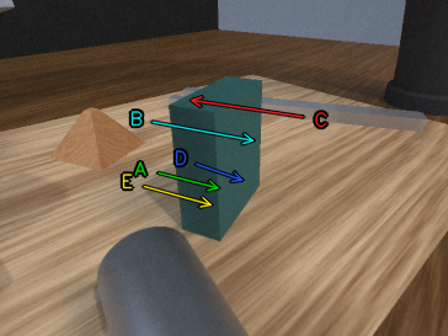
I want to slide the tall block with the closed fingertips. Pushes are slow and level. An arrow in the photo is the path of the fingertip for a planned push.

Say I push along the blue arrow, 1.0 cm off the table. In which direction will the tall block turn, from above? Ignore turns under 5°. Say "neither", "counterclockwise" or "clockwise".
clockwise
